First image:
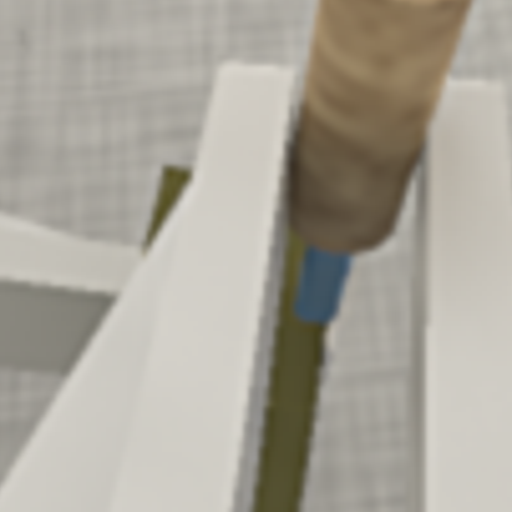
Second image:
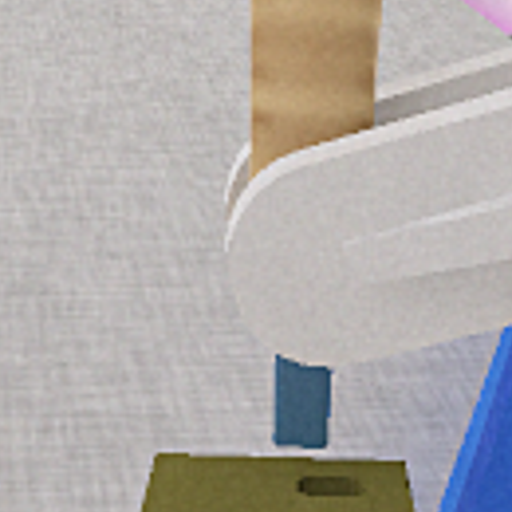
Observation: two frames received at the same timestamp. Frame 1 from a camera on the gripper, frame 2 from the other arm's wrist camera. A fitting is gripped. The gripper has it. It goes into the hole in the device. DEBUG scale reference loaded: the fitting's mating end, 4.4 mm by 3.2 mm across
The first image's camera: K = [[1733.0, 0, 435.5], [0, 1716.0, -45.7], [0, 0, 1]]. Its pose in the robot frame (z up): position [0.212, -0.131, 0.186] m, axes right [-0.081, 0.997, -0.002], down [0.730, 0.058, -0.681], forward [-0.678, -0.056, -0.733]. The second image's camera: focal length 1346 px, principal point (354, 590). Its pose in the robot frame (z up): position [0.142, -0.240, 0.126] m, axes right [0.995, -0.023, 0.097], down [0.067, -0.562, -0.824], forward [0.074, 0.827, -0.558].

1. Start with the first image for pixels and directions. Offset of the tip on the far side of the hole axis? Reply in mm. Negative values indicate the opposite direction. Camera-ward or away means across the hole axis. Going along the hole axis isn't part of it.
2
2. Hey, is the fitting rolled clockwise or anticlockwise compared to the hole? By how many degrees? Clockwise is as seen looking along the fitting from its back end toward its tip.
Clockwise, 0.6°
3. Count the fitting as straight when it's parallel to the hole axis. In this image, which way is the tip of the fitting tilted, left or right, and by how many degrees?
Left, 3.3 degrees
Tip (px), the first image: (318, 297)
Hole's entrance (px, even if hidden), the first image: (244, 327)
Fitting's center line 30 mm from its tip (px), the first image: (386, 30)
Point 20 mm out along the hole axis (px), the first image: (260, 159)
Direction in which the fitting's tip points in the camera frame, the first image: [-0.19, 0.69, 0.70]
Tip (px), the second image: (300, 442)
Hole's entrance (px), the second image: (330, 486)
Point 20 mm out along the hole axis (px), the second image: (342, 219)
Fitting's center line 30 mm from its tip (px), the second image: (315, 30)
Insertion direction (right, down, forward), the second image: [-0.05, 0.89, 0.45]
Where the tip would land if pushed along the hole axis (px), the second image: (299, 461)
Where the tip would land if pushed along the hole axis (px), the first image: (316, 309)
